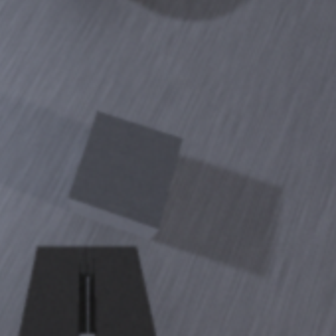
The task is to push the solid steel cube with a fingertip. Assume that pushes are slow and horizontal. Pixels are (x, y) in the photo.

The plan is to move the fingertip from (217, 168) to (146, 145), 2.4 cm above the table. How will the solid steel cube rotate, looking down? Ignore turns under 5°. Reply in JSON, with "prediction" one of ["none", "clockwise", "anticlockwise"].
{"prediction": "anticlockwise"}
